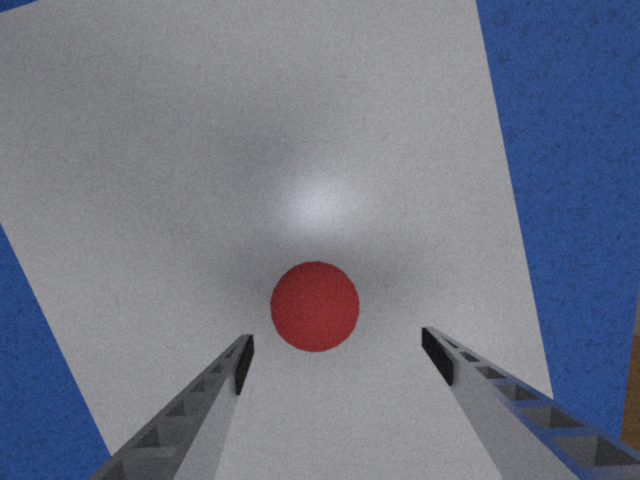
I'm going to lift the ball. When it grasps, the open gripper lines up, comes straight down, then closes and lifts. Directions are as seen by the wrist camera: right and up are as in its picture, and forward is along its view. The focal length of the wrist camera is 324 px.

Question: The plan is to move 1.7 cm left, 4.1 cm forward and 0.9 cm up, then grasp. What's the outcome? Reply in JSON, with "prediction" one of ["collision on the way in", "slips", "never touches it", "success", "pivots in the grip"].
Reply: {"prediction": "success"}

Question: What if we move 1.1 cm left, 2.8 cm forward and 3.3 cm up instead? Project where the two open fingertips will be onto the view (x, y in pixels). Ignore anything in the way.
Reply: (244, 268) and (385, 263)

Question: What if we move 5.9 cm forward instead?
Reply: (272, 314) and (393, 309)
